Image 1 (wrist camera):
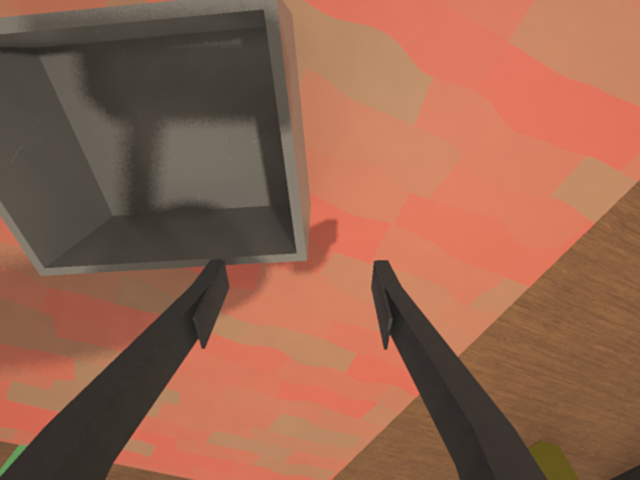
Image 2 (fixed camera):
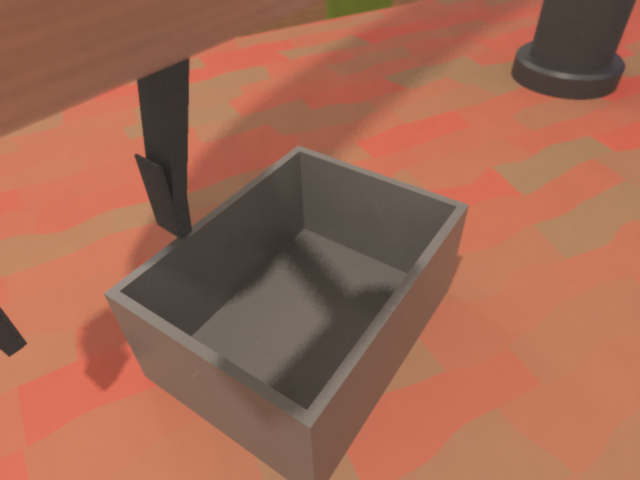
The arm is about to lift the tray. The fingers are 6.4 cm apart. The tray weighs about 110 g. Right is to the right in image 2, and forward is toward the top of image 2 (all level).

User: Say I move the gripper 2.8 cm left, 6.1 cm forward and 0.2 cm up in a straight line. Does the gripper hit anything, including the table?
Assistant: No.
